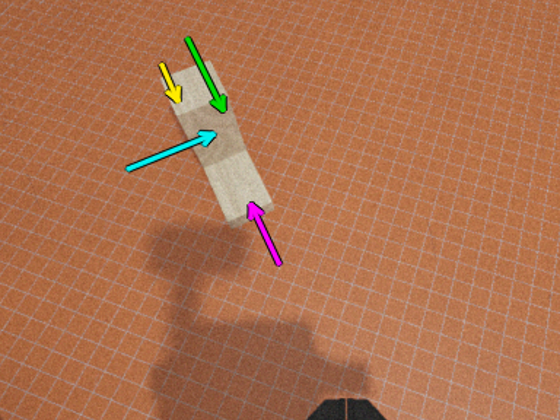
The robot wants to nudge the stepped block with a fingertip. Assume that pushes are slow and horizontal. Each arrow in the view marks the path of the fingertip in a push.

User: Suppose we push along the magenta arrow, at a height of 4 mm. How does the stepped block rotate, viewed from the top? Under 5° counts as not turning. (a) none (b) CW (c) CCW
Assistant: a
